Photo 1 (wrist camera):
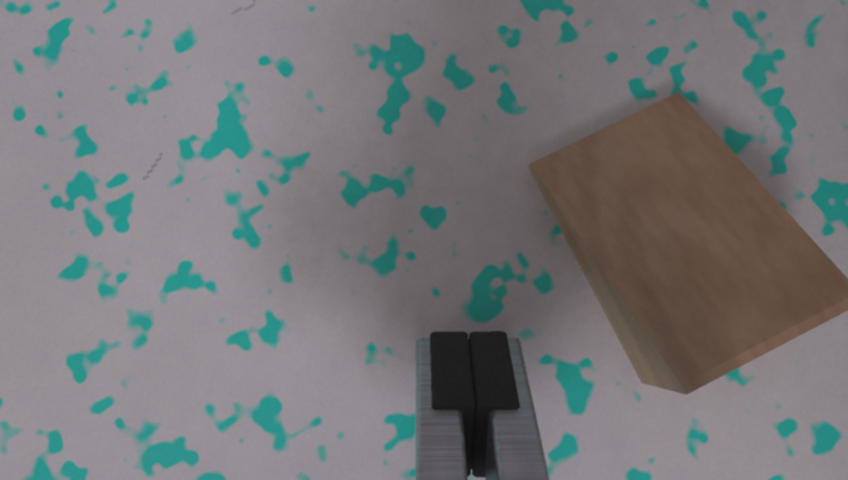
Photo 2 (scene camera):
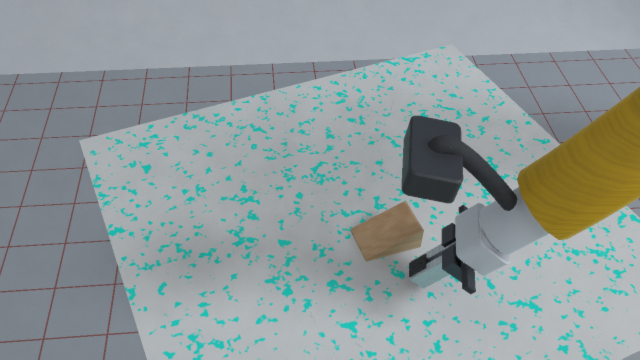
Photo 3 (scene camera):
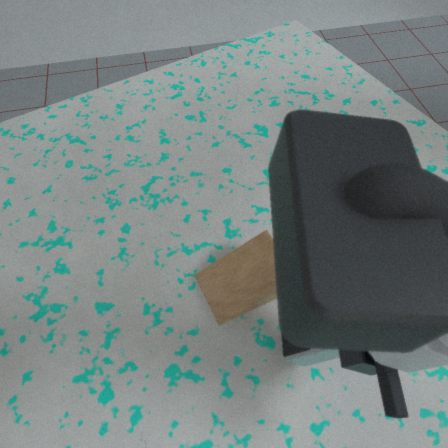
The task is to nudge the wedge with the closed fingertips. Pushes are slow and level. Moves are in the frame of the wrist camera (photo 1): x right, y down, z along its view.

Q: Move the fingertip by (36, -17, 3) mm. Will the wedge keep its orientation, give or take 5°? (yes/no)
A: yes

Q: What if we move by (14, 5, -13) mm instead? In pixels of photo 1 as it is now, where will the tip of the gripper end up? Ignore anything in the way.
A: (547, 408)
